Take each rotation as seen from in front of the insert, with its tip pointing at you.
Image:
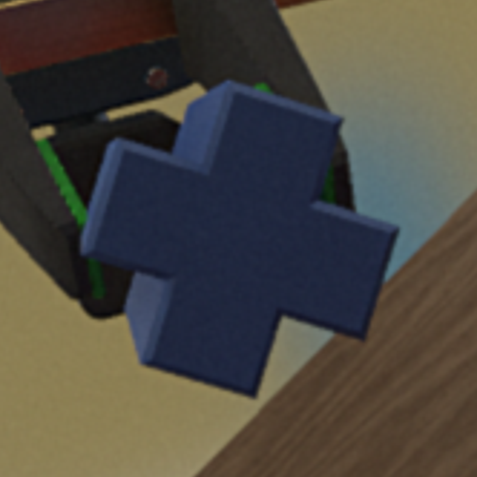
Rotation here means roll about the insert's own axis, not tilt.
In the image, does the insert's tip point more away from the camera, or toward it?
toward
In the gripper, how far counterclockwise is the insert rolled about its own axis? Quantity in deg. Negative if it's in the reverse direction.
-32
